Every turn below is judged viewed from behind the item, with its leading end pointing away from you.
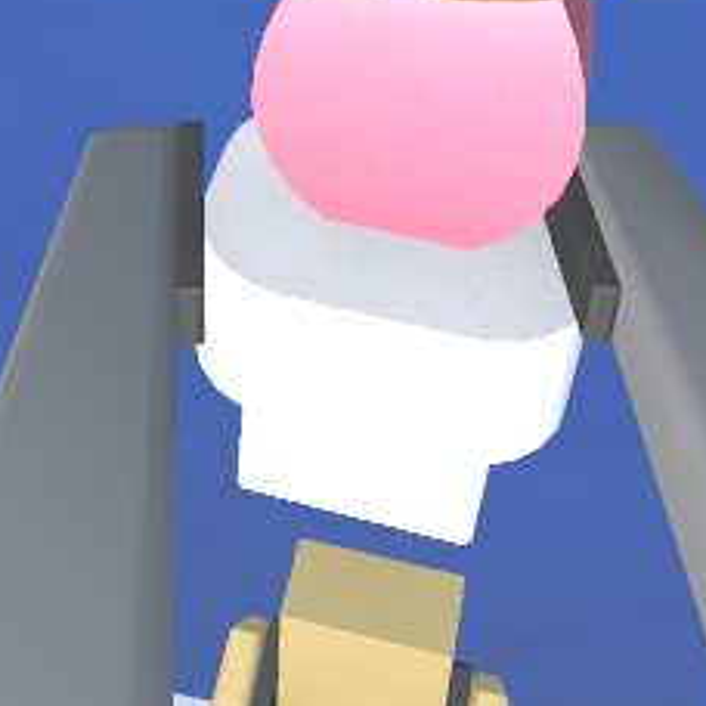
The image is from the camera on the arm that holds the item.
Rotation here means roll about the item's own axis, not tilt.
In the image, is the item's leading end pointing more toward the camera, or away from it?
Away
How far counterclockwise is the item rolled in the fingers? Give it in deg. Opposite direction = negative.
-16
